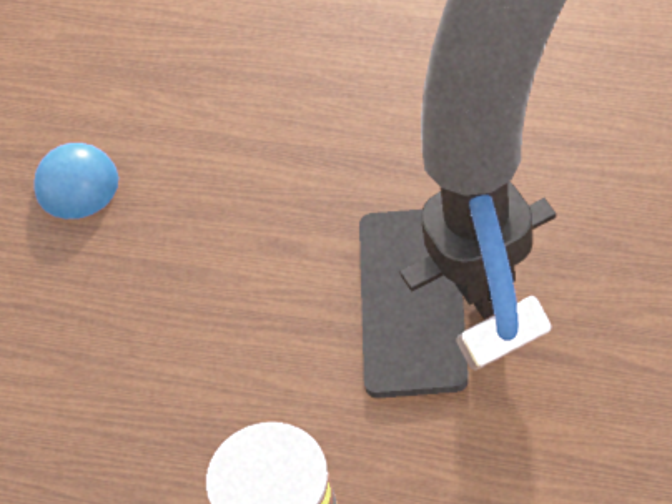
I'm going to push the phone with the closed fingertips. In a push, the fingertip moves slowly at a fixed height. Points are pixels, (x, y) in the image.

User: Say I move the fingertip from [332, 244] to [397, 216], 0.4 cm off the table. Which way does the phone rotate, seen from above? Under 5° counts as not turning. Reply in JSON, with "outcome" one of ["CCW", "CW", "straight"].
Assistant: {"outcome": "CW"}
